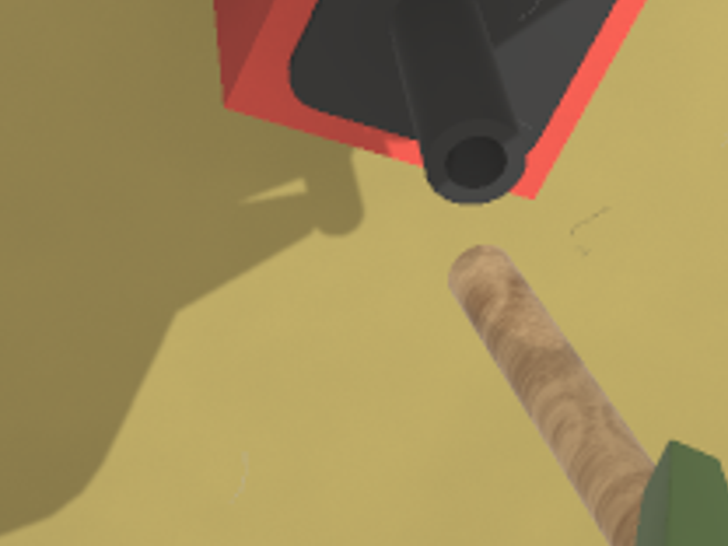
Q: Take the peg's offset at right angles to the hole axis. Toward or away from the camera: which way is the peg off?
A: Toward the camera
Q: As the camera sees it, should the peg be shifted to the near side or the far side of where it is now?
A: the far side
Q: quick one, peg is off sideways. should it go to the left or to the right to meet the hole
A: to the right
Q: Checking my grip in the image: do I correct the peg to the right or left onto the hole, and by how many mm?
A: Right, 3 mm
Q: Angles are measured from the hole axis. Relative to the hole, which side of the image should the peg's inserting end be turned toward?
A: Right
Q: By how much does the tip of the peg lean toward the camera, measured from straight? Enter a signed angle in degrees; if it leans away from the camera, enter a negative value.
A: -5°
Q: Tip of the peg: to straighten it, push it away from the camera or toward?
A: Toward
